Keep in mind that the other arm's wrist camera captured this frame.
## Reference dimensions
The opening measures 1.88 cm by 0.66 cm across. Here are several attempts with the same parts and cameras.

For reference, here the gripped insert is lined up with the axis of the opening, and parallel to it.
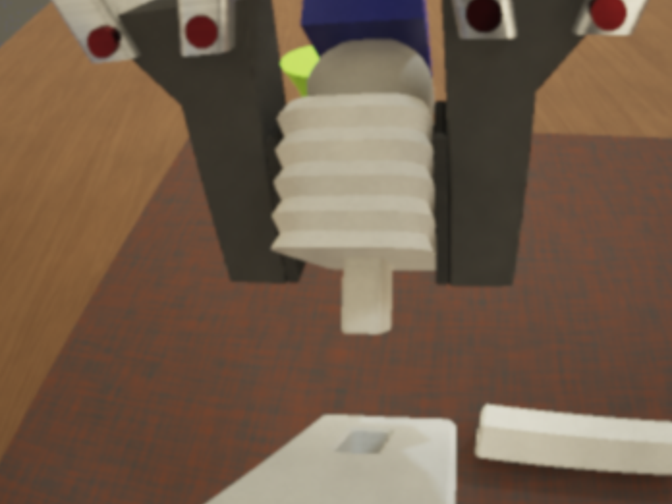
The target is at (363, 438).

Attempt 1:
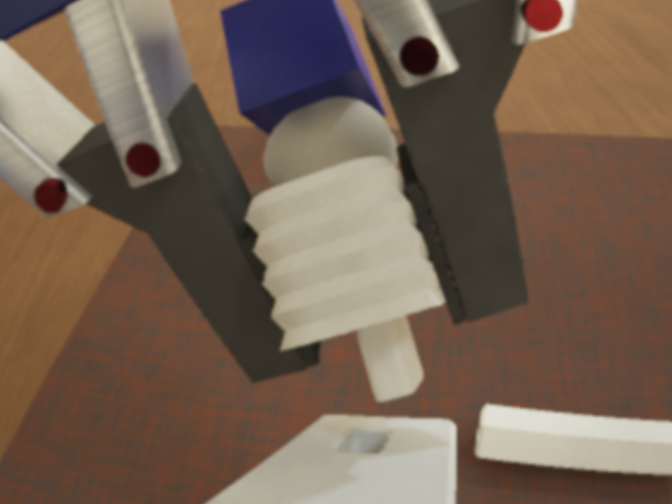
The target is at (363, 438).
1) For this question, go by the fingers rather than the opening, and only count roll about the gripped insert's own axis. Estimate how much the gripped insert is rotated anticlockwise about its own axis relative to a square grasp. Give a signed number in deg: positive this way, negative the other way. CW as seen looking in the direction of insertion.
0
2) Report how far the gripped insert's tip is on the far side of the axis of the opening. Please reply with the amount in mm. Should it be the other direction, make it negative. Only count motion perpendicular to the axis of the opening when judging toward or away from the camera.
-1.6
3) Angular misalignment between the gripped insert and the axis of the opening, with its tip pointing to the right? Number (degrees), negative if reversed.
18
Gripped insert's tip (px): (402, 389)
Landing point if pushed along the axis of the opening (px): (399, 442)

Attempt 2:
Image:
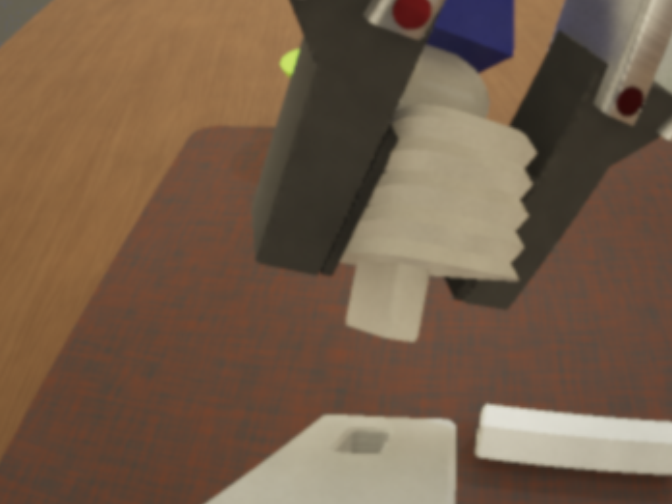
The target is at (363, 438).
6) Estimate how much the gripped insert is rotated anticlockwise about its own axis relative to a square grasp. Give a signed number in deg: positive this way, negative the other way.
-2
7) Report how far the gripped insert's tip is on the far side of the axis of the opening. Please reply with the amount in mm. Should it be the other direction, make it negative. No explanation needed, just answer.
1.0
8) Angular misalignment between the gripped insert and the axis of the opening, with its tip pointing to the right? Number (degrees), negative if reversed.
-9
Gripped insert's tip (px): (378, 332)
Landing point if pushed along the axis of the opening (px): (374, 437)

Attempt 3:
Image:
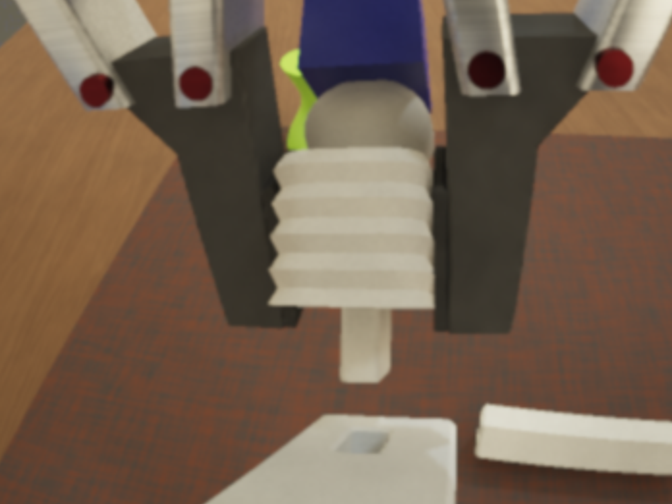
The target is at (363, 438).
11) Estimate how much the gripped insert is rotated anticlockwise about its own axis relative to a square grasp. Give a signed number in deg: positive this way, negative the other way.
0
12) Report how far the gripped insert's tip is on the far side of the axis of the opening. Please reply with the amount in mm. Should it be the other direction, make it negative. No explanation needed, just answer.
0.2
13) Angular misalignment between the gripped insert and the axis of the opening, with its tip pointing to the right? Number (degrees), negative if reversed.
0
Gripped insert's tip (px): (366, 375)
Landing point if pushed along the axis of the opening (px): (364, 438)

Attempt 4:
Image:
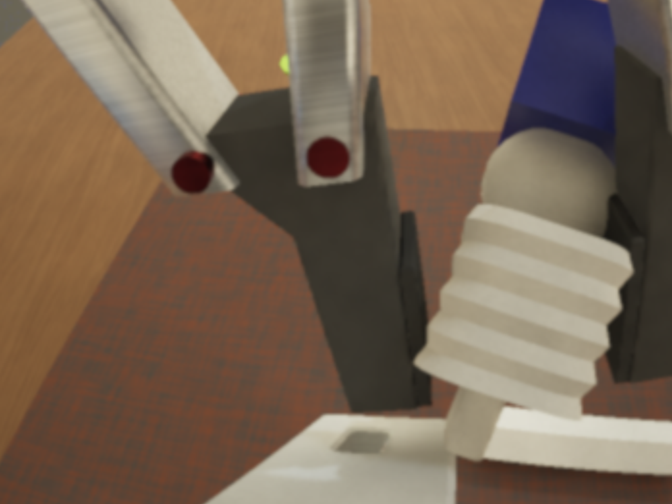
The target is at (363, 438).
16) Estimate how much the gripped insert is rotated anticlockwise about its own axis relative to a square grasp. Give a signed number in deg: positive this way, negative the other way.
0
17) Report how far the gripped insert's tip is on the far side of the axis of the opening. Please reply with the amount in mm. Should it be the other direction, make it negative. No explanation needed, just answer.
-6.5
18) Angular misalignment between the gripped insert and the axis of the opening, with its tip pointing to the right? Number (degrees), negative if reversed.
-19
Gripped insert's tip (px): (461, 441)
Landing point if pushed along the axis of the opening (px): (460, 450)

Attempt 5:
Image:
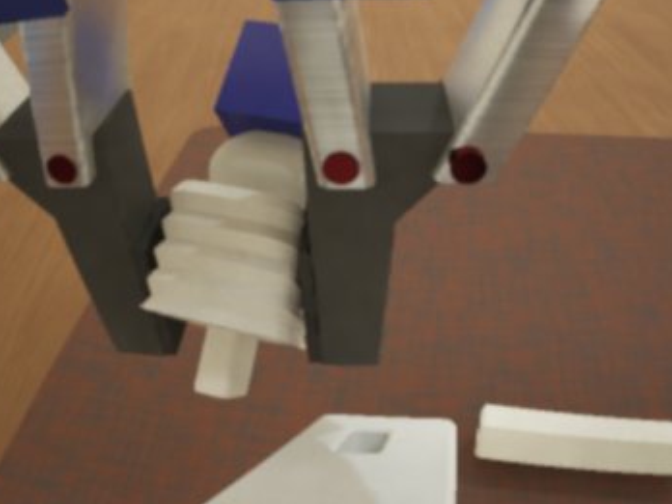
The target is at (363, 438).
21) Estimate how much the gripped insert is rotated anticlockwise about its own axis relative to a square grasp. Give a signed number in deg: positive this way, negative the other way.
1
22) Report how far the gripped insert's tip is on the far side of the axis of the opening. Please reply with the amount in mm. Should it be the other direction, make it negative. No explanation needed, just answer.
10.0
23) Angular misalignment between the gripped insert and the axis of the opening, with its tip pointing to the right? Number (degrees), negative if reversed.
-10
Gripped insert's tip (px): (221, 393)
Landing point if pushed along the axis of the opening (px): (220, 421)

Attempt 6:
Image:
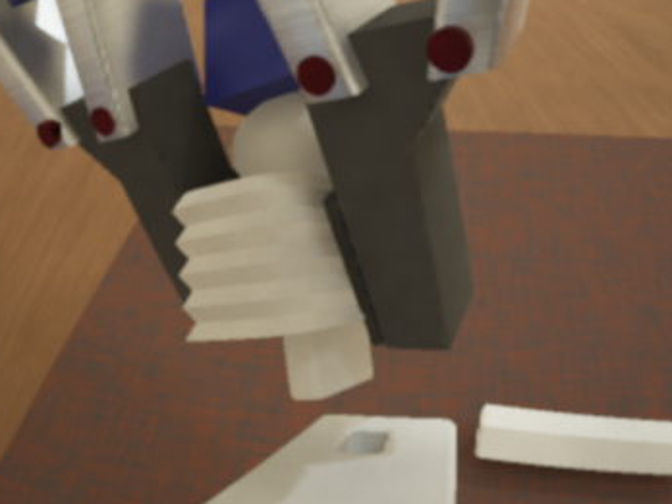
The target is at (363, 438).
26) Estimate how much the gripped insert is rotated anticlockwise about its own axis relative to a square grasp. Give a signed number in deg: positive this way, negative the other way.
0
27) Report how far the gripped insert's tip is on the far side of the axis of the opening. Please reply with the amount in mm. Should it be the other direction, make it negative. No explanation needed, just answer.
0.1
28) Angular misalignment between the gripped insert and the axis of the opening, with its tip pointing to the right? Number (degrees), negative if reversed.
9
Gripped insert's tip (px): (334, 387)
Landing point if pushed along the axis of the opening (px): (332, 437)

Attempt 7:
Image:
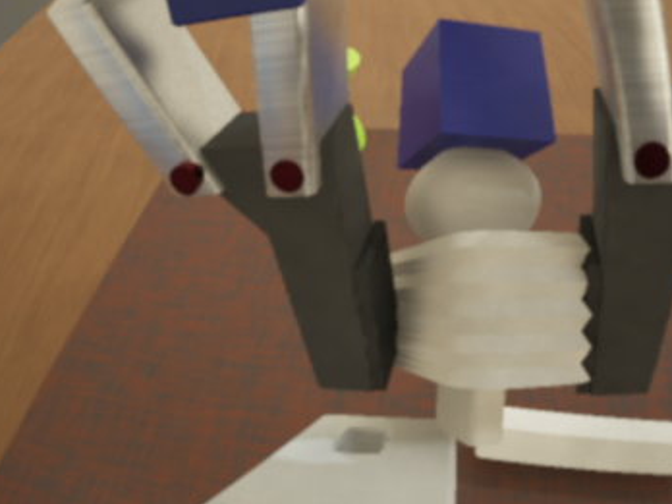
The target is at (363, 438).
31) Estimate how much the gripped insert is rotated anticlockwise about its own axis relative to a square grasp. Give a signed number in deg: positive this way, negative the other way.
27
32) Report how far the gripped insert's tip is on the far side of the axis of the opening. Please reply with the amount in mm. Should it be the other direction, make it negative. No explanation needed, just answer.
4.2
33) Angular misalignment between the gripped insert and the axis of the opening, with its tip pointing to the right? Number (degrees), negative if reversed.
0
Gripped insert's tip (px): (466, 434)
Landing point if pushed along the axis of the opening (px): (466, 435)
